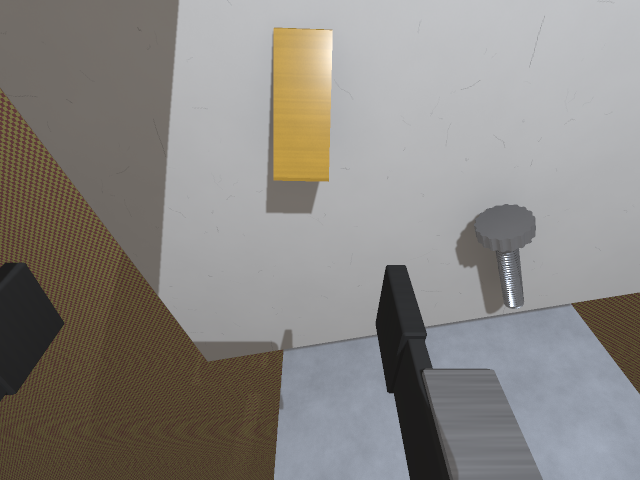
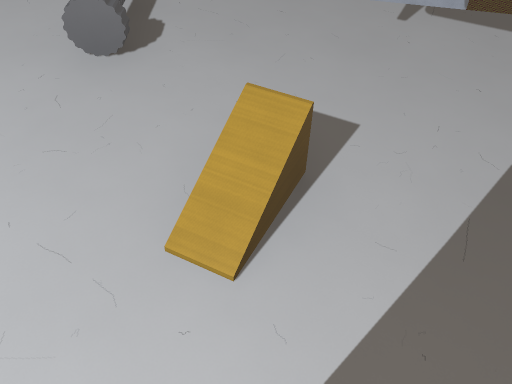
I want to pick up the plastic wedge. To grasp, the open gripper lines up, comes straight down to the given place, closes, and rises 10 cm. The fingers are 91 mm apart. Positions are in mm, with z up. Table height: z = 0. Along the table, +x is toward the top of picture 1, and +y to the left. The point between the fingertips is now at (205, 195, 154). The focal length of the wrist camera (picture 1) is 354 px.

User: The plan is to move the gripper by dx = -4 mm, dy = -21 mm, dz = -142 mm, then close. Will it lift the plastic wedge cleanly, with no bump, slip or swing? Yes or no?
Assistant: Yes
